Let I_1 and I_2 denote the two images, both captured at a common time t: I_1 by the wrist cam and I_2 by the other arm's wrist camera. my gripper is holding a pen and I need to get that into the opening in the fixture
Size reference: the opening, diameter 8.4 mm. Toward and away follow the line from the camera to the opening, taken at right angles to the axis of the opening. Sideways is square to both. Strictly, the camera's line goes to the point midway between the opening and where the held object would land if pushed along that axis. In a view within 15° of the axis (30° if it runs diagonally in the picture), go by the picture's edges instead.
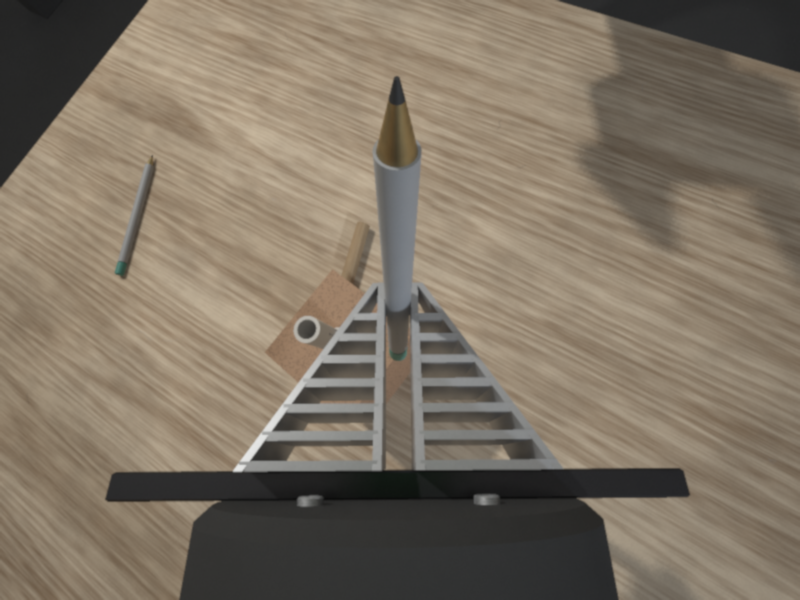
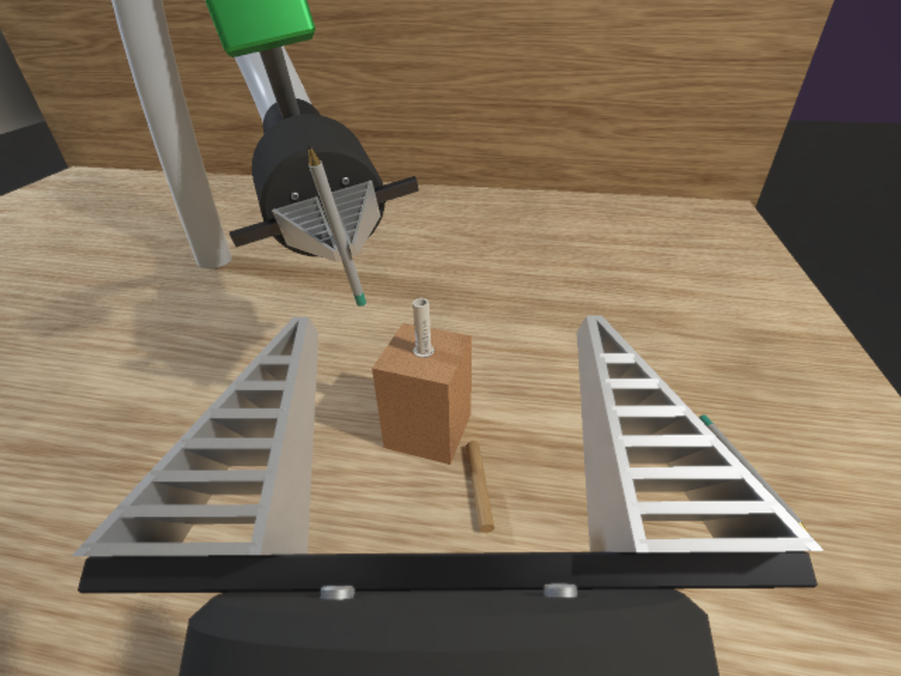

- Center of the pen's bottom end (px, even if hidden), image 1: (398, 353)
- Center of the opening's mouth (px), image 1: (306, 329)
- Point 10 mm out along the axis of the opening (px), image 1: (297, 325)
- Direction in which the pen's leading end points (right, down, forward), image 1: [0.00, 0.40, 0.92]
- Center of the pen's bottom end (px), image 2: (361, 303)
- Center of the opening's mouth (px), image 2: (420, 302)
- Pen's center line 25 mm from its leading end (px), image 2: (352, 277)
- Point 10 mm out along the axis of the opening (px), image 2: (419, 290)
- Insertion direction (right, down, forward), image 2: [0.02, 0.79, 0.61]
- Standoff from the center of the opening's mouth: 1.8 mm
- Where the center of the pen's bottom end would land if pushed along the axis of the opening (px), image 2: (362, 306)
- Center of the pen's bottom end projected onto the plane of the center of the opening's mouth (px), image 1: (398, 353)

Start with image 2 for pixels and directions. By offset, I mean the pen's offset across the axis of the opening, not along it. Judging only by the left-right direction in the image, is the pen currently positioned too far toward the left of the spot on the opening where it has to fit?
Yes

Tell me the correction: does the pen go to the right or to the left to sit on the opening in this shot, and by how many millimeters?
To the right, 40.5 millimeters

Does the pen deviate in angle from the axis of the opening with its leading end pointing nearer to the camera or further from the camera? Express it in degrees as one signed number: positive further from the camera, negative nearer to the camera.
11

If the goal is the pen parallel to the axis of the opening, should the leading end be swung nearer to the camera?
Yes

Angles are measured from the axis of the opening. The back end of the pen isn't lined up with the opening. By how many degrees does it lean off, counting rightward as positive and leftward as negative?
-6°

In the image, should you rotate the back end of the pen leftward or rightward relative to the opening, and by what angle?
Rightward, 6°

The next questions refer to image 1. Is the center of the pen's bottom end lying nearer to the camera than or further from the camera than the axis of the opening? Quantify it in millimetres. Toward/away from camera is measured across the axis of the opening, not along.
Nearer, 39.9 mm

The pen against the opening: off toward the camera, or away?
toward the camera
